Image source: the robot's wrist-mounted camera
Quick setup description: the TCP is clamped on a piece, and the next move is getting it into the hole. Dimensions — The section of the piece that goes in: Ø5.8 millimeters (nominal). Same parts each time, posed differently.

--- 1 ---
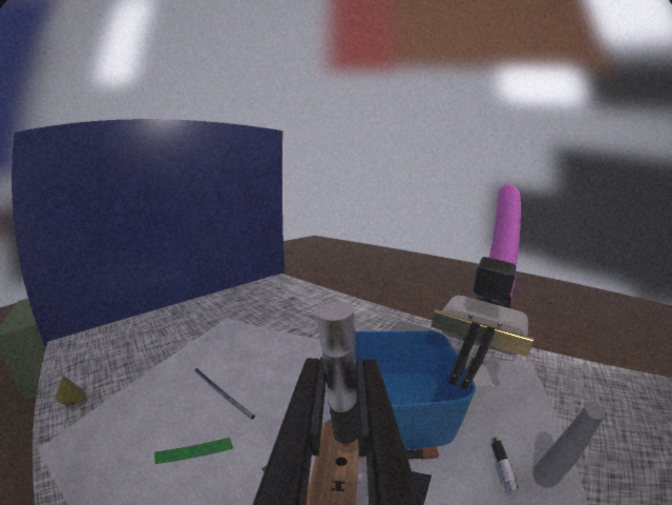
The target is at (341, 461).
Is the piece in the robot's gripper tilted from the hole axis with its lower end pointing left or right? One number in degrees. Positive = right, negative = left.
4.4

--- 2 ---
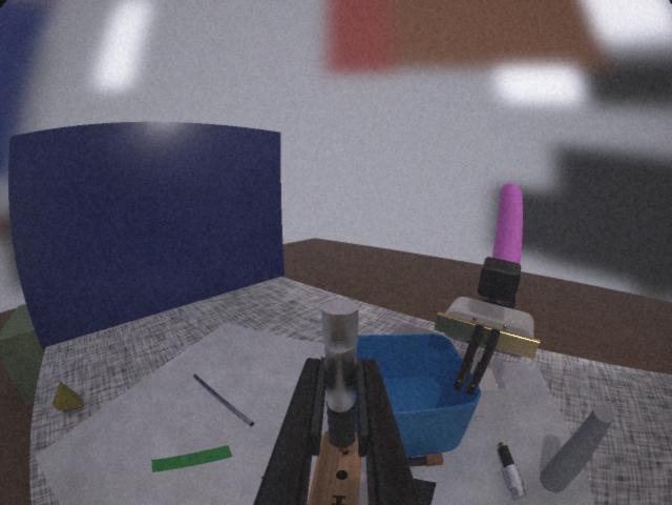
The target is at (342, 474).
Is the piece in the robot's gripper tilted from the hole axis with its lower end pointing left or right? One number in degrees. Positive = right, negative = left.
0.9

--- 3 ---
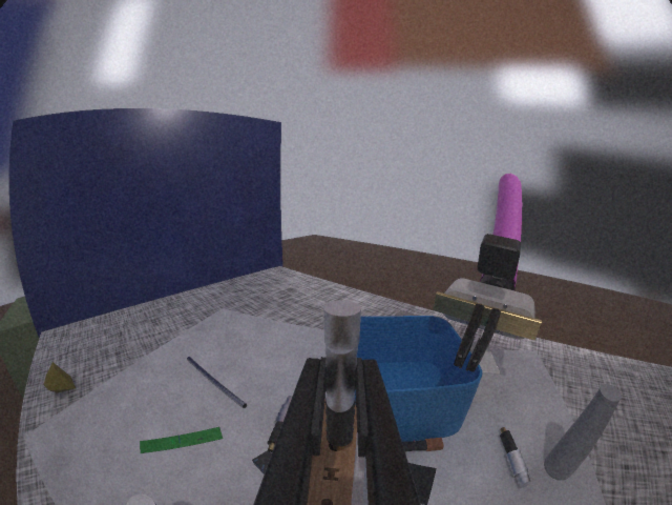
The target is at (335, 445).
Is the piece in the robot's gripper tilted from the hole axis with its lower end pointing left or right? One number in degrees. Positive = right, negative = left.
0.0

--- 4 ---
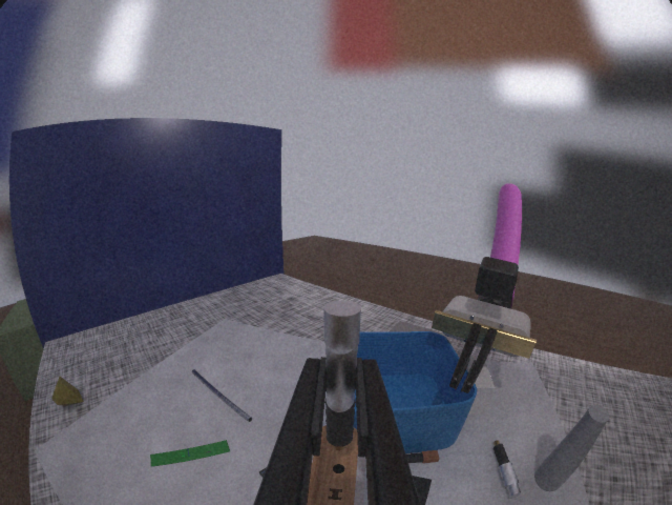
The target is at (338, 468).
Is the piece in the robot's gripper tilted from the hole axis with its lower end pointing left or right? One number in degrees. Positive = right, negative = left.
0.0

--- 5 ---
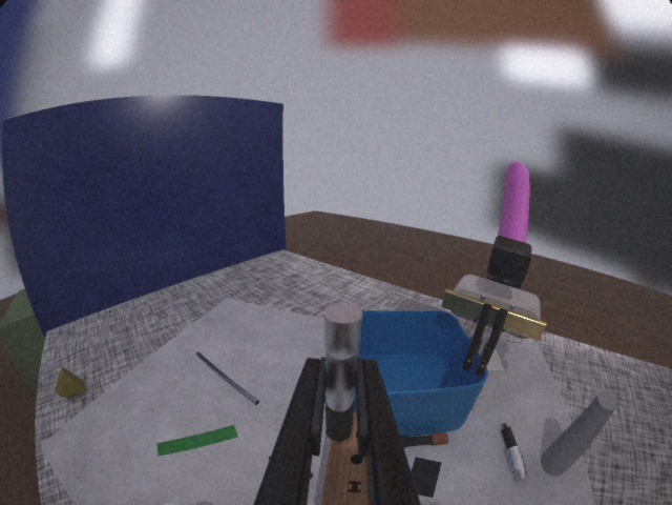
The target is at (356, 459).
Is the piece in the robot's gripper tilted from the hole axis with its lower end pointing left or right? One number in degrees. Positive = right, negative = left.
-0.7

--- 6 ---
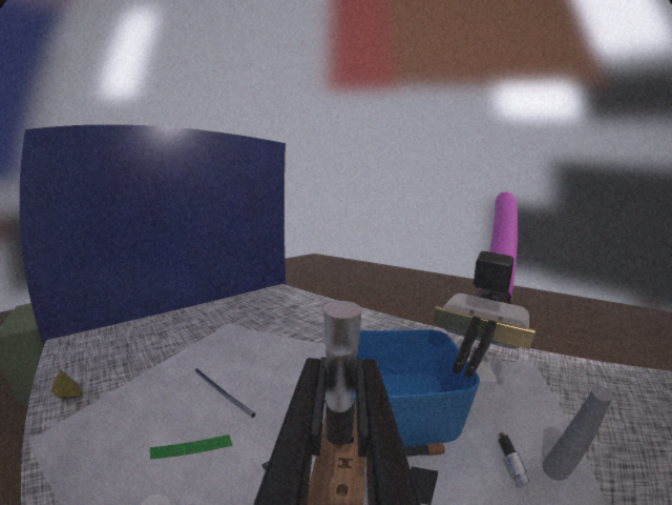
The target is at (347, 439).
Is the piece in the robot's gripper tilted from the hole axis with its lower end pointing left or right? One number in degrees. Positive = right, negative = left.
-0.3

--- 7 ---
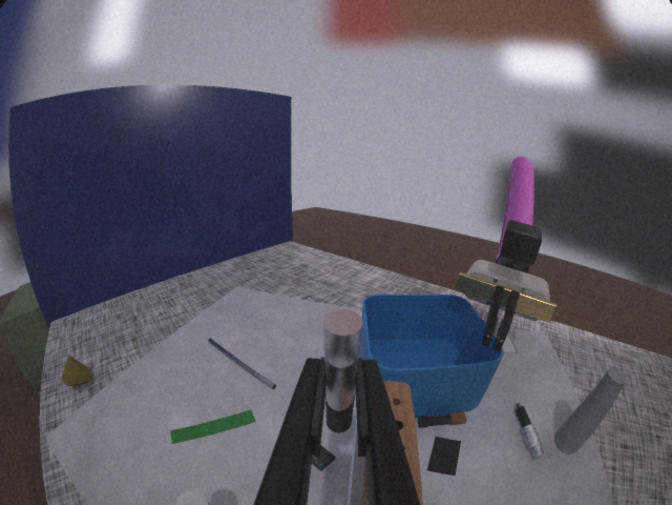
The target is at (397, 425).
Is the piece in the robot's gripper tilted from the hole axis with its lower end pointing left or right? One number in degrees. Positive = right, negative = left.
-1.8

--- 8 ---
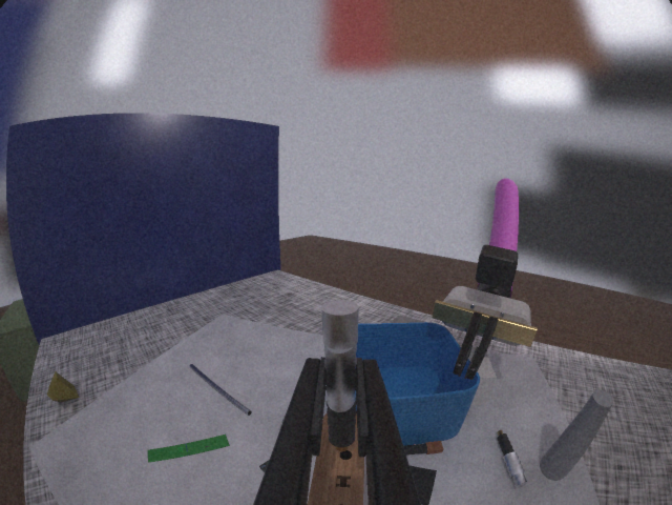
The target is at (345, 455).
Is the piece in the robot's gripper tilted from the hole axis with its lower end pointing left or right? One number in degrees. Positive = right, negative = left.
1.6
